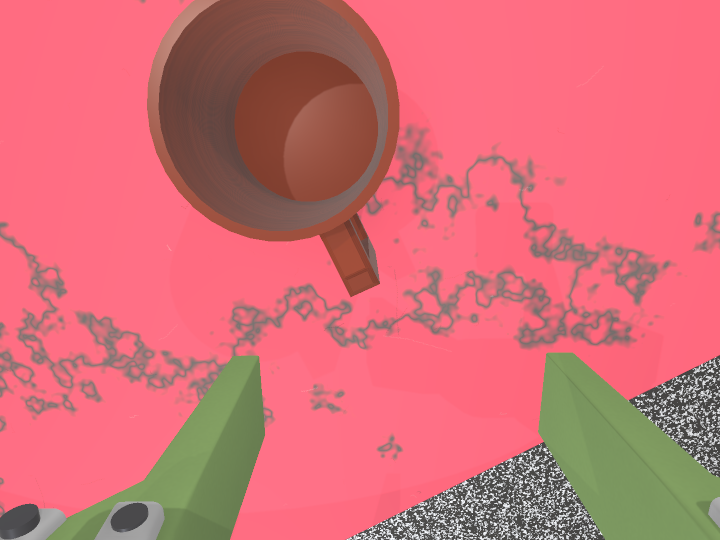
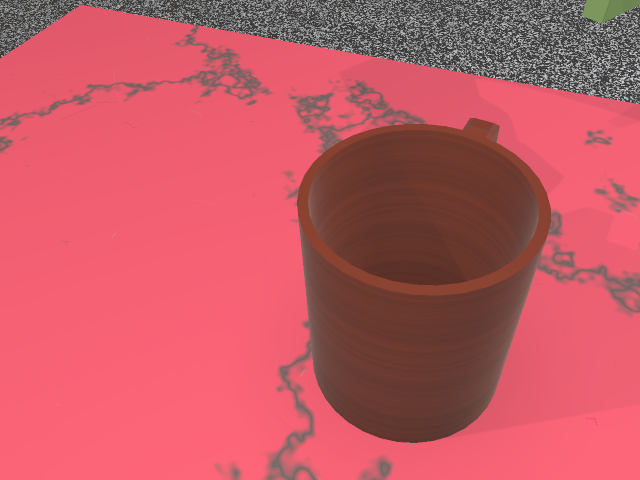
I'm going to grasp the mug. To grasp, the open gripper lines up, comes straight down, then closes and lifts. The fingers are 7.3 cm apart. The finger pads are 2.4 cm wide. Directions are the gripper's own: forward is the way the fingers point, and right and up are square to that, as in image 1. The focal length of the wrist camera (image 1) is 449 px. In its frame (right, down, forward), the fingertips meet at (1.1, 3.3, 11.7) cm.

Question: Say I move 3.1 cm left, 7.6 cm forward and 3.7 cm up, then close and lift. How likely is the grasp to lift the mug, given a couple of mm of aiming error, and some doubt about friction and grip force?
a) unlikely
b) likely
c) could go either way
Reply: b

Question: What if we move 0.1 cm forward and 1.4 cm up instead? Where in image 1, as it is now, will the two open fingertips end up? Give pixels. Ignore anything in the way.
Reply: (259, 348) and (546, 345)

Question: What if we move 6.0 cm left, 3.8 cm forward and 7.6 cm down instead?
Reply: (142, 521) and (329, 519)

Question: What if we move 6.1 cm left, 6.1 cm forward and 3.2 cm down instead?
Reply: (152, 389) and (329, 387)

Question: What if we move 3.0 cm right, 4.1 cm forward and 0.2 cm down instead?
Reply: (373, 337) and (581, 334)
